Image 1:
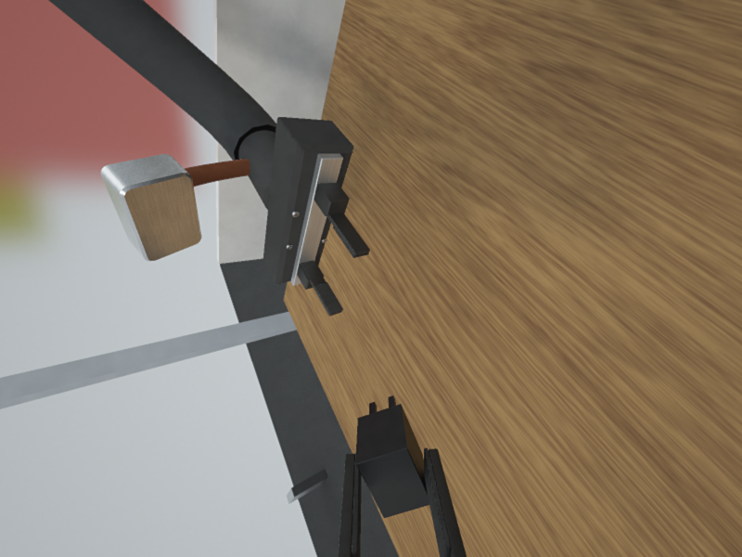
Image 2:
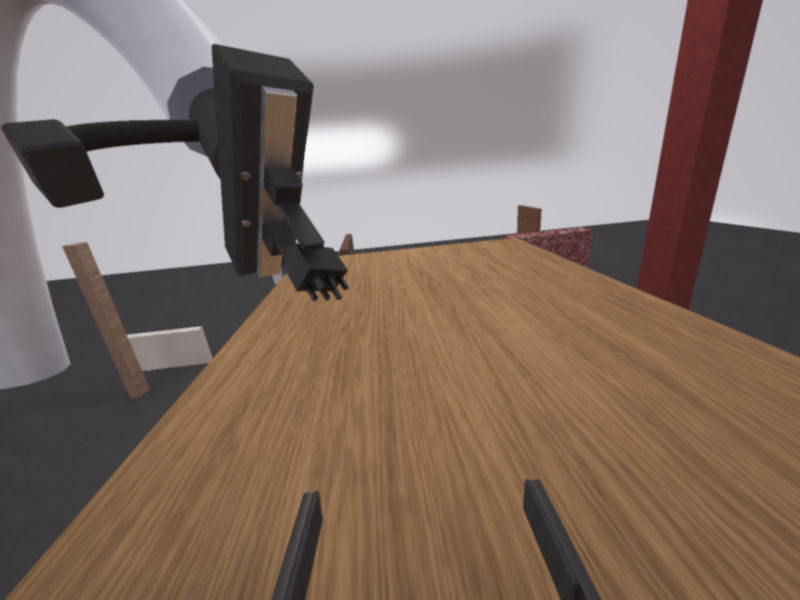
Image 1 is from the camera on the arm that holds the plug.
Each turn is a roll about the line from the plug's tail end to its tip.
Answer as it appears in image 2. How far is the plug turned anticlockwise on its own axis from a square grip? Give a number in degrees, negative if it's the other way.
-19
